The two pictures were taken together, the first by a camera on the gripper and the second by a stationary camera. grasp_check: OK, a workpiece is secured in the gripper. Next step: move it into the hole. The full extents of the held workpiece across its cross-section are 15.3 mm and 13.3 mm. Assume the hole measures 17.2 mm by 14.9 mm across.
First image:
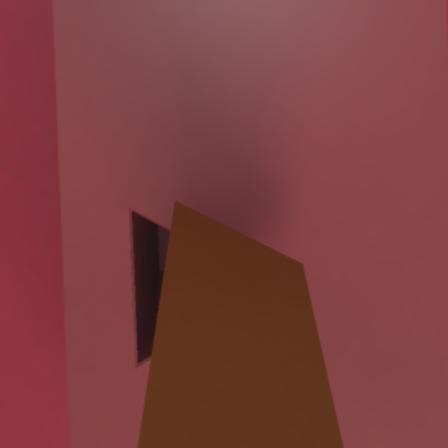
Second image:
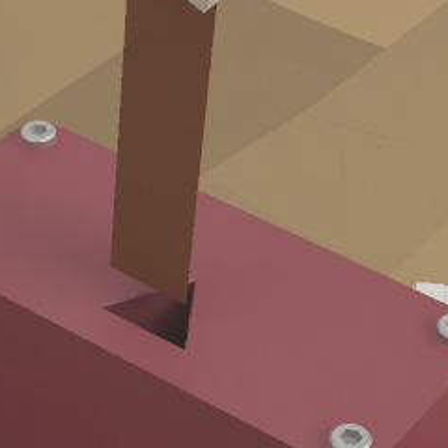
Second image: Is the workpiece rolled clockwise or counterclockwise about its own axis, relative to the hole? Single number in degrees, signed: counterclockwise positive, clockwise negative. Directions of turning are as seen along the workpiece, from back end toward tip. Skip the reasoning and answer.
2
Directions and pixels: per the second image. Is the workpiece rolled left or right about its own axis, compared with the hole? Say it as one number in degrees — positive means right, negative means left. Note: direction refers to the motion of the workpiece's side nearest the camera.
2
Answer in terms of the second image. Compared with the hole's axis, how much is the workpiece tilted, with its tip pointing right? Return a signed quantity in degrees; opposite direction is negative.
-3
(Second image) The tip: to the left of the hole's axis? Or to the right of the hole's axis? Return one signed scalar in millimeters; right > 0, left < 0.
0.2
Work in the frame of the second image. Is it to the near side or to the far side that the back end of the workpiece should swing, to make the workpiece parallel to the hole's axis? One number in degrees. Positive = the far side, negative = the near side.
1
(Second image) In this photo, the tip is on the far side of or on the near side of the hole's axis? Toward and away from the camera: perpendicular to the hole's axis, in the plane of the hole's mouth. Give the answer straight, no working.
far side
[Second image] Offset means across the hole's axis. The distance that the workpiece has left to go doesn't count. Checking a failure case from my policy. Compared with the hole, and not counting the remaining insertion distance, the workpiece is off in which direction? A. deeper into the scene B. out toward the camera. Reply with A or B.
A
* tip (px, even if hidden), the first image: (220, 266)
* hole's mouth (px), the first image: (179, 287)
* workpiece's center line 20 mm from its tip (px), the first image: (220, 335)
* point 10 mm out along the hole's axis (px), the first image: (174, 314)
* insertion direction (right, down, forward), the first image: [0.06, -0.02, 1.00]
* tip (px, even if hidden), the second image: (162, 274)
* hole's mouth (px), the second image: (160, 311)
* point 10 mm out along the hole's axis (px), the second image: (161, 265)
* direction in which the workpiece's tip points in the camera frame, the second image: [-0.03, 0.68, 0.73]
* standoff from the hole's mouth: 3.3 mm
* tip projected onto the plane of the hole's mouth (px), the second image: (162, 288)
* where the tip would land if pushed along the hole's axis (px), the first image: (220, 258)
